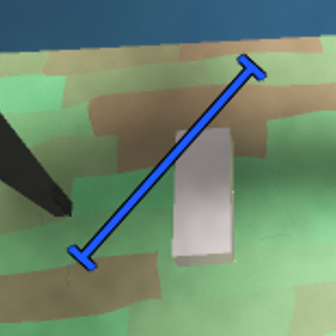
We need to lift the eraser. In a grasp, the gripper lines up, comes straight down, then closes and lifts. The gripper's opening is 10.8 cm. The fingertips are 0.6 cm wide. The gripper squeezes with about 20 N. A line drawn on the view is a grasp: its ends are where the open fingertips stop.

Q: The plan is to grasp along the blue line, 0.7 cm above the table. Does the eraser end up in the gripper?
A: No
